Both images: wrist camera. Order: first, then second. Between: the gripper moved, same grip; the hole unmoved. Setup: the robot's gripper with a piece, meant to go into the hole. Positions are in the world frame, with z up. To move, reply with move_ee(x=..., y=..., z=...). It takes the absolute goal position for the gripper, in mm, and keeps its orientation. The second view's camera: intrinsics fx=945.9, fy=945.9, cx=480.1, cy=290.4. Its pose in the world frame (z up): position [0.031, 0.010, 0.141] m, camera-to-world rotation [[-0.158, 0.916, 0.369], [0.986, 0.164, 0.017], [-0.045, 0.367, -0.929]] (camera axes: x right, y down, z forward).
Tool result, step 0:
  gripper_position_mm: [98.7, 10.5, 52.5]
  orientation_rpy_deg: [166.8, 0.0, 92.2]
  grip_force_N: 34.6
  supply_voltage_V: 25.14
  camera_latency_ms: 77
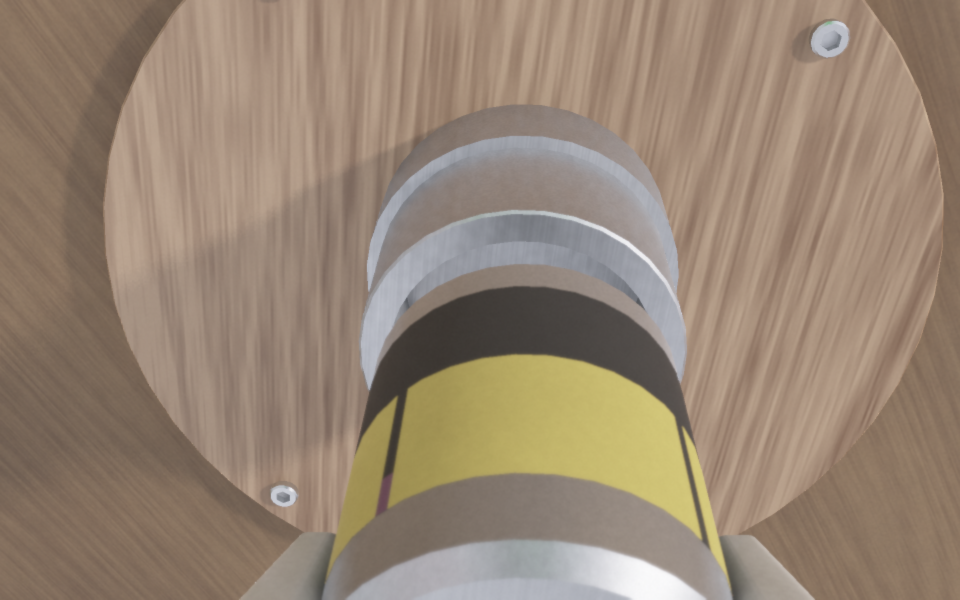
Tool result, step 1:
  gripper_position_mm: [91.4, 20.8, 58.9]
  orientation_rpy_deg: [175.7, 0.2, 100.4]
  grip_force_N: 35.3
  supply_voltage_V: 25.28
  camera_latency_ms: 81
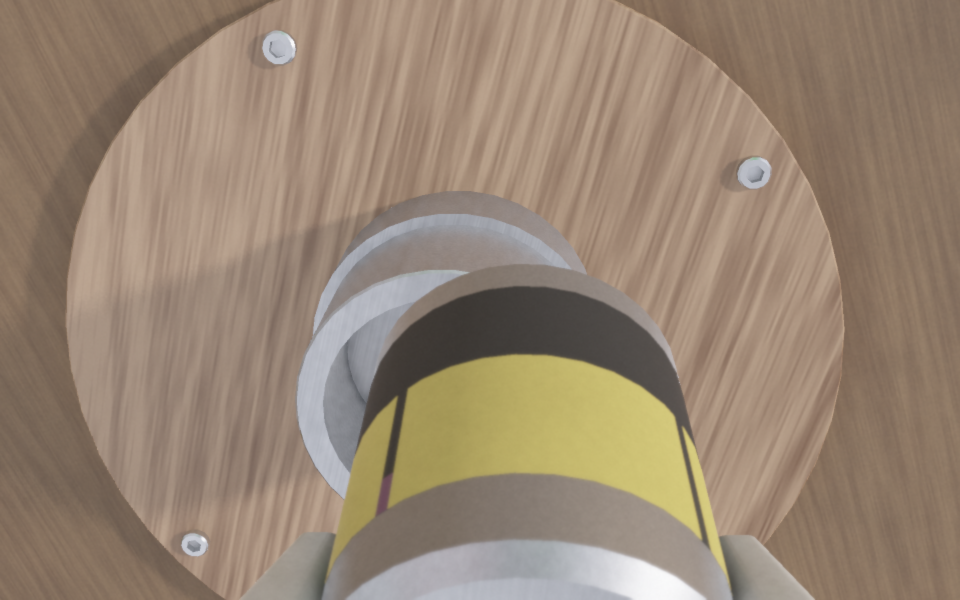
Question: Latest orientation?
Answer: [175.7, 0.2, 100.4]
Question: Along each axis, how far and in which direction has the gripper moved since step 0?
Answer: [-7.3, 10.3, 6.4]
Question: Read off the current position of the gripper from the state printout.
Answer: [91.4, 20.8, 58.9]
